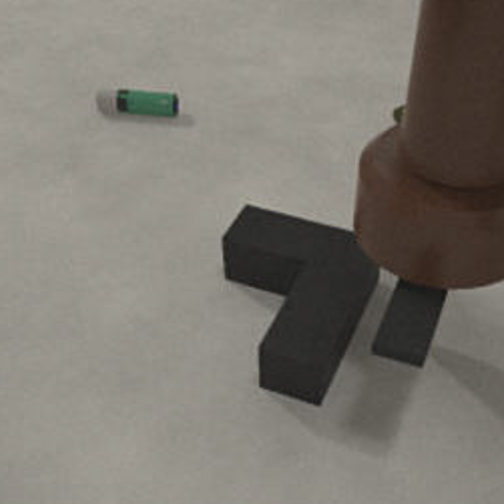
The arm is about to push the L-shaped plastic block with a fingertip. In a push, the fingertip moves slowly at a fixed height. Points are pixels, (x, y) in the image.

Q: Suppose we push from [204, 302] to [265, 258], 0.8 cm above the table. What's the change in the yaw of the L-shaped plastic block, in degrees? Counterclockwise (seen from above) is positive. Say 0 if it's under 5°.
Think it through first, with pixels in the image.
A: In the image, it goes mostly right.
The center of mass is at [307, 290]. Projected to the push's height, it's at [306, 297].
The push's line passes above the center of mass.
Pushing right, above the center of mass, turns it clockwise.
Answer: -24
